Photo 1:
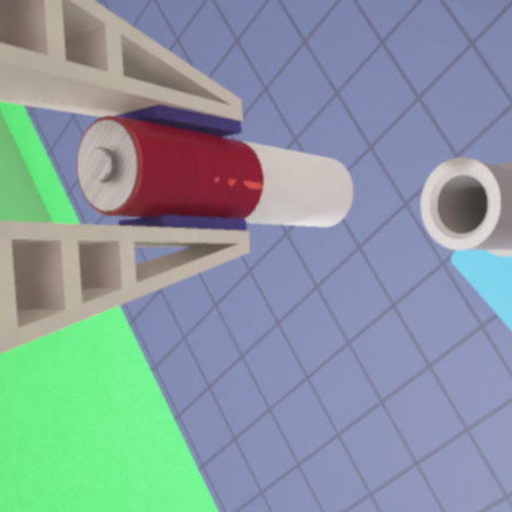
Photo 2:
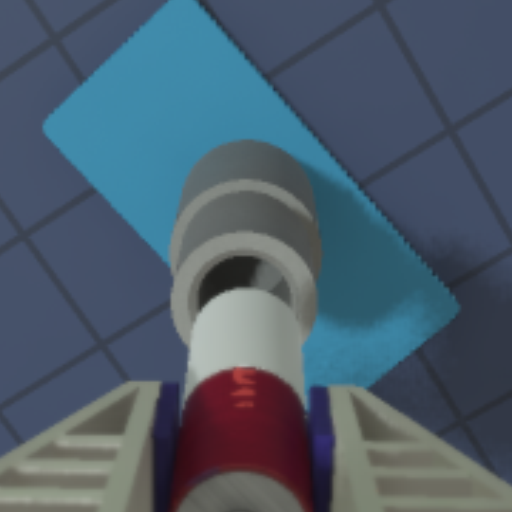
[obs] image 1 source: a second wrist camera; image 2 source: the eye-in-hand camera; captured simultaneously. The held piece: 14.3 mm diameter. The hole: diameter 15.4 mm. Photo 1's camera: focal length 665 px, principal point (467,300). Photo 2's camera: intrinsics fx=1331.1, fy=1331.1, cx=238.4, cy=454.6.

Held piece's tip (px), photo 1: (326,192)
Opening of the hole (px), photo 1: (459,204)
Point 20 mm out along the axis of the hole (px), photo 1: (416,198)
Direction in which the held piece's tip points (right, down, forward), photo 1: [0.44, -0.07, 0.89]
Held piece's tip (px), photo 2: (246,339)
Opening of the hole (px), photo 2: (244,304)
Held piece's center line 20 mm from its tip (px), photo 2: (244,402)
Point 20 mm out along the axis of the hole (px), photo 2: (242,345)
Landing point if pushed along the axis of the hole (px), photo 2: (248,253)
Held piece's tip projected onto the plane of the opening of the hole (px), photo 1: (431,204)

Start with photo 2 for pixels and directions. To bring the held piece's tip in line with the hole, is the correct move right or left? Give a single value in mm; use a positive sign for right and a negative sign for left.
0

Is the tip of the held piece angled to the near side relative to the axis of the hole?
Yes

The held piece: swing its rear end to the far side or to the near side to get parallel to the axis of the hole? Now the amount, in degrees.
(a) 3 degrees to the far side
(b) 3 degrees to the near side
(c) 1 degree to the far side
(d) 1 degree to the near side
b

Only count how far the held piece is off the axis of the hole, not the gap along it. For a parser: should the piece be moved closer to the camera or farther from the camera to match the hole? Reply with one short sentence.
It should be moved farther from the camera.
